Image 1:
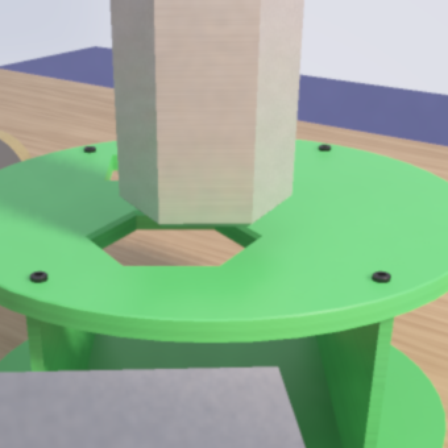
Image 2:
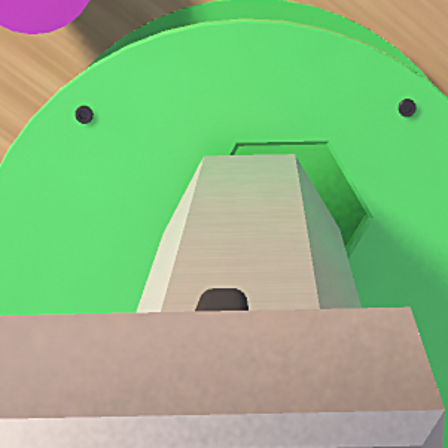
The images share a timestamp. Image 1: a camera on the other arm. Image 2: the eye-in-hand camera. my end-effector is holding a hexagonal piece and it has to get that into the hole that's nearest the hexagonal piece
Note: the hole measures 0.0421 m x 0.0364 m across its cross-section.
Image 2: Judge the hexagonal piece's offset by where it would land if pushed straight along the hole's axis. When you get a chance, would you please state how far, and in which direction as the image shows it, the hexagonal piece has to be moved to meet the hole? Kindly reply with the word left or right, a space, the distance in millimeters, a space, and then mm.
right 7.8 mm
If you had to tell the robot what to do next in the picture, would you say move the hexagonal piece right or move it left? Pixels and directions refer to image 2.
I'd say move it right.
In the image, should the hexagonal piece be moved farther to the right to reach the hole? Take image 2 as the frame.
Yes
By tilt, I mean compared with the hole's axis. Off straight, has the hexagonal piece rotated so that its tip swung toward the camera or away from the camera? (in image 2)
Away from the camera
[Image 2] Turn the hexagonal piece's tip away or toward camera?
toward
